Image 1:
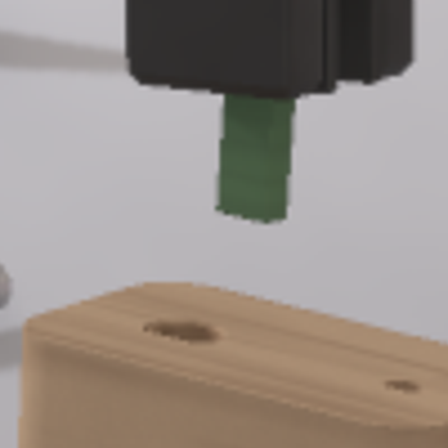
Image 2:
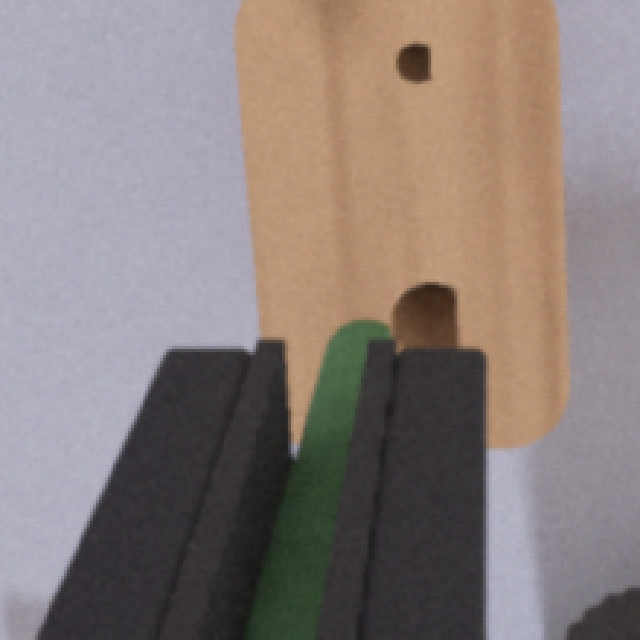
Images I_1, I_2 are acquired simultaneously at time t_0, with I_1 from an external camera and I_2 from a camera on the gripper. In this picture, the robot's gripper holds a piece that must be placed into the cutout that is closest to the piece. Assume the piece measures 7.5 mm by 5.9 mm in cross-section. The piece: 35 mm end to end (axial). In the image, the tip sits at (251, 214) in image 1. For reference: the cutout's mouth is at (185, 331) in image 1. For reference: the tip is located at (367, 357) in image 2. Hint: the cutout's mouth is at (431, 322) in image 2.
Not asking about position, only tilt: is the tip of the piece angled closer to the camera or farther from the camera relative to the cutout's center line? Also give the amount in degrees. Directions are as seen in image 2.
0 degrees
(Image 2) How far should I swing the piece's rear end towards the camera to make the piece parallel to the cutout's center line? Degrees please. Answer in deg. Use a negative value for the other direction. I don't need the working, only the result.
0
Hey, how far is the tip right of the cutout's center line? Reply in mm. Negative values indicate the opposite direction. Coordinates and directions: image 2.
-5.5
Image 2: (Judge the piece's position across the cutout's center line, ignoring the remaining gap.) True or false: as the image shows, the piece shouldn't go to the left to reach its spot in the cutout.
True
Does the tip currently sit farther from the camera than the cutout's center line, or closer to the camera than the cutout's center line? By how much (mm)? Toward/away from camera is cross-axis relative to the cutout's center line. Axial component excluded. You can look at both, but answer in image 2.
Closer, 3.1 mm
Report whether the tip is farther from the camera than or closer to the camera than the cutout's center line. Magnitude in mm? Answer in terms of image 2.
Closer, 3.1 mm
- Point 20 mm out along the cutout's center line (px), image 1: (197, 144)
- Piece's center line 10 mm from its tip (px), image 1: (257, 120)
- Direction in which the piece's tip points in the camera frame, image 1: [-0.07, 0.92, 0.40]
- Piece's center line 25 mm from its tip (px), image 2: (321, 572)
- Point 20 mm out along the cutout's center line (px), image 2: (417, 451)
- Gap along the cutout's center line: 12.6 mm
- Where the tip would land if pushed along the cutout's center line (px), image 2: (382, 285)
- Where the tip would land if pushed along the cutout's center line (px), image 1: (243, 331)
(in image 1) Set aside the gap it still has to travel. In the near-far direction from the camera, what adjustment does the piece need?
Move it nearer the camera.
